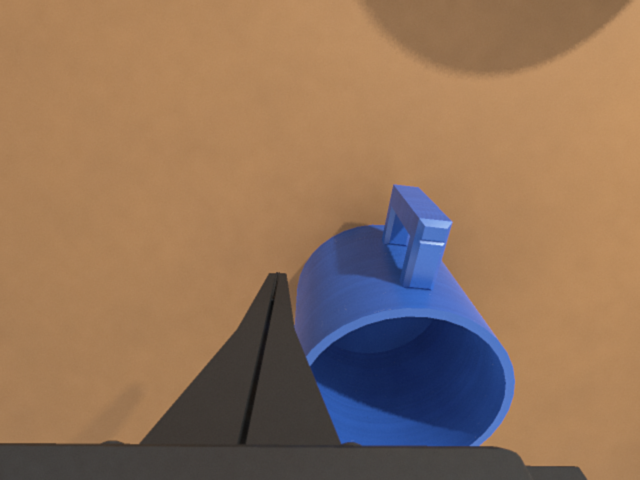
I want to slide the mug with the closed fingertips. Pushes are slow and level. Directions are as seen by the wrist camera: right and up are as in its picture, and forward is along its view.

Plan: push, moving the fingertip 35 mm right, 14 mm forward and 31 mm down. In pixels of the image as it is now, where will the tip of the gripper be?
(372, 355)

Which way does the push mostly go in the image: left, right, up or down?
right

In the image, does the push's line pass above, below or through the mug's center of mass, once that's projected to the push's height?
Through it

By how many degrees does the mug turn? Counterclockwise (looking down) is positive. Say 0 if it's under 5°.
0

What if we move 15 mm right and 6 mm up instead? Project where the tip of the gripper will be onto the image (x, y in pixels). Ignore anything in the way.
(320, 264)

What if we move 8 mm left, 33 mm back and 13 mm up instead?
(233, 243)

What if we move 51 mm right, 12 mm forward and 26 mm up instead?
(414, 209)

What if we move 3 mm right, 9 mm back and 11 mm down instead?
(283, 317)
